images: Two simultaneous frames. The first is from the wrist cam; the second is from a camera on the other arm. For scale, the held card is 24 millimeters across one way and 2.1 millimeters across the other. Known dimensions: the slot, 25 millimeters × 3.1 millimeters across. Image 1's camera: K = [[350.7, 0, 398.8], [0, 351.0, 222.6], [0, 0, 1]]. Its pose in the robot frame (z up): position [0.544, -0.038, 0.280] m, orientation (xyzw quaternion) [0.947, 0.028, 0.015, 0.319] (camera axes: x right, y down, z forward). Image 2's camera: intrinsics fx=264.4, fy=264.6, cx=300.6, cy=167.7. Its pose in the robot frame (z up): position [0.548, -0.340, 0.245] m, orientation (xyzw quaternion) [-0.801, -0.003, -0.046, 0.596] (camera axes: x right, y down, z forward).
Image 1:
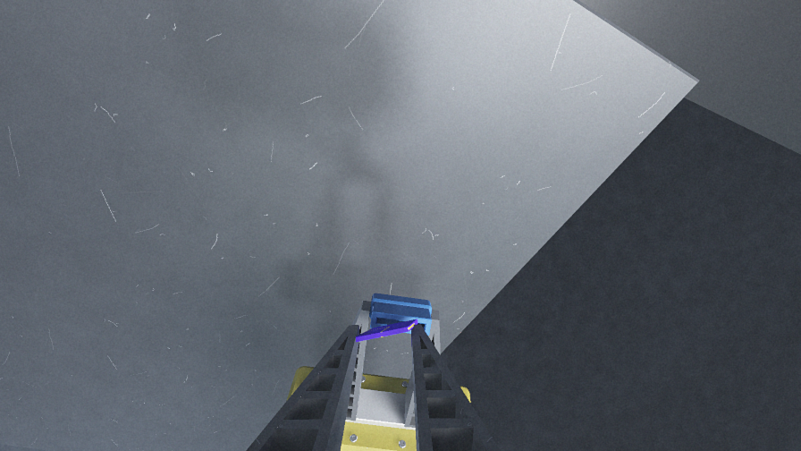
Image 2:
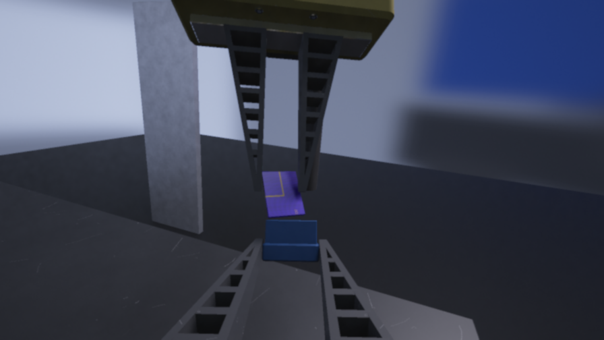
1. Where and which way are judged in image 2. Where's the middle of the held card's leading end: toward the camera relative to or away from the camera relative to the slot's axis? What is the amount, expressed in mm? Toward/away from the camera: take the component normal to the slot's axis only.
0 mm
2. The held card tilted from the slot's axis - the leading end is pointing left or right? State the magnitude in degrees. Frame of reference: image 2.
12° right
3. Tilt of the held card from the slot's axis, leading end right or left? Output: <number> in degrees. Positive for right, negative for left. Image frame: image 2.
12
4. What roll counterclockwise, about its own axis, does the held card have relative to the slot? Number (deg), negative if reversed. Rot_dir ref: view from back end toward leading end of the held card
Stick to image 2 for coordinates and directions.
22
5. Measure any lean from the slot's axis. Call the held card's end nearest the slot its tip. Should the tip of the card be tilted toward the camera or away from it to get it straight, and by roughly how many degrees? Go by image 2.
Away from the camera, 18°
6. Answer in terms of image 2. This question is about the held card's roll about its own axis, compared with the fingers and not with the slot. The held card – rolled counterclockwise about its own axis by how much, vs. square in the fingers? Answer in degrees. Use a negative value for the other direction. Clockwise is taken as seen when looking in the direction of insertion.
12
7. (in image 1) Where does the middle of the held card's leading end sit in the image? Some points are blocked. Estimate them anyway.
(395, 325)
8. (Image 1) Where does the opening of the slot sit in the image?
(400, 324)
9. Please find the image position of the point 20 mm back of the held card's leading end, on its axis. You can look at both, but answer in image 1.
(387, 330)
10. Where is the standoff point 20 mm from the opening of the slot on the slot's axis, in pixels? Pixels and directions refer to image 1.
(401, 343)
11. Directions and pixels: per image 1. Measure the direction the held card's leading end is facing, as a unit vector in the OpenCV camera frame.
[0.17, 0.16, 0.97]
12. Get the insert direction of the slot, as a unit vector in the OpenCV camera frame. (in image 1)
[-0.01, -0.16, 0.99]
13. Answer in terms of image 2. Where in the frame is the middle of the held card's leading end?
(287, 216)
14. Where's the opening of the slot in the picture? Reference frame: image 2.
(291, 220)
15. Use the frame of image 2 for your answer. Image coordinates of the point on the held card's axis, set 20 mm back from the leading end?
(281, 187)
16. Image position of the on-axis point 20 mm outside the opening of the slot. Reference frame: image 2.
(292, 188)
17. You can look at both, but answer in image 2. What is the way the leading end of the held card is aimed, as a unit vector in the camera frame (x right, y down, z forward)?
[0.20, 0.86, -0.47]
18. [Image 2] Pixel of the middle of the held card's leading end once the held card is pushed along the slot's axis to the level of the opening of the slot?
(286, 220)
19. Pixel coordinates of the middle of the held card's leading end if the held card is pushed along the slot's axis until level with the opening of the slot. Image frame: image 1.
(395, 323)
